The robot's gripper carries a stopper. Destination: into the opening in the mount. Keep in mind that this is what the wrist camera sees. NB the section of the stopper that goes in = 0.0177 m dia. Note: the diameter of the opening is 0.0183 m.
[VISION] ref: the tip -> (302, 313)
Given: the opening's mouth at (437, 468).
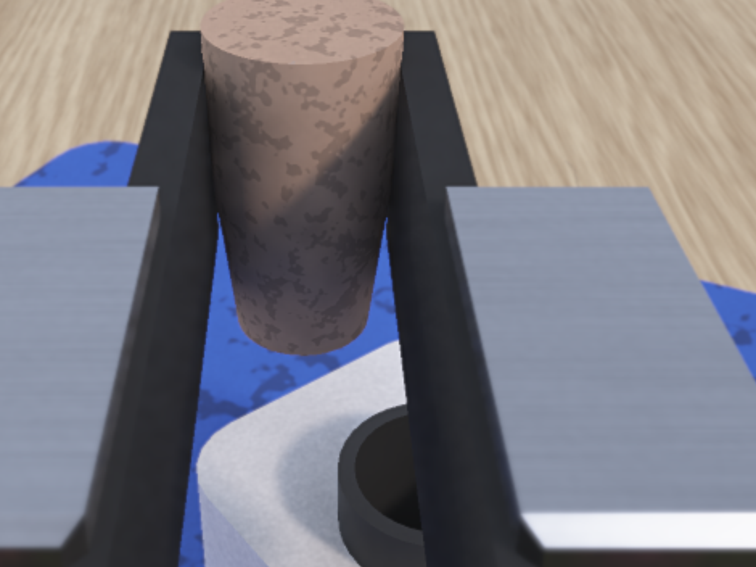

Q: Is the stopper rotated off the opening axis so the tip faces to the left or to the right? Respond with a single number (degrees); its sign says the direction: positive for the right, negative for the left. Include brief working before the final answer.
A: Tip at (302, 313)
30 mm back along its center line: (302, 52)
If it were straight, that would be at (295, 51)
The difference has a component of 7.1 px to the right
At about 10.68 px/mm, that's 7.1 / 10.68 = 0.7 mm
Its top leans asin(0.7 / 30) = 1° that way, so its tip points to the left
Answer: -1

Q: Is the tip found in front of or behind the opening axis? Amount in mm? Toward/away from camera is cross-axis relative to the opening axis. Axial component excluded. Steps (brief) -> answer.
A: Tip at (302, 313), opening at (437, 468)
Gap along the axis ≈ 18.7 mm
Pushed straight in, it lands at (306, 449)
Its miss has a component of 15.9 px away from the viewer
Scale that way ≈ 6.46 px/mm
Offset = 15.9 / 6.46 = 2.5 mm
Answer: 2.5 mm behind
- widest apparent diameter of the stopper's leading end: 130 px
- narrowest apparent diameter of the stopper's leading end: 79 px
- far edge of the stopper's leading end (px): (306, 276)
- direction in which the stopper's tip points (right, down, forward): [0.00, 0.89, 0.45]
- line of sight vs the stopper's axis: 53°
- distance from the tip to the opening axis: 14.7 mm
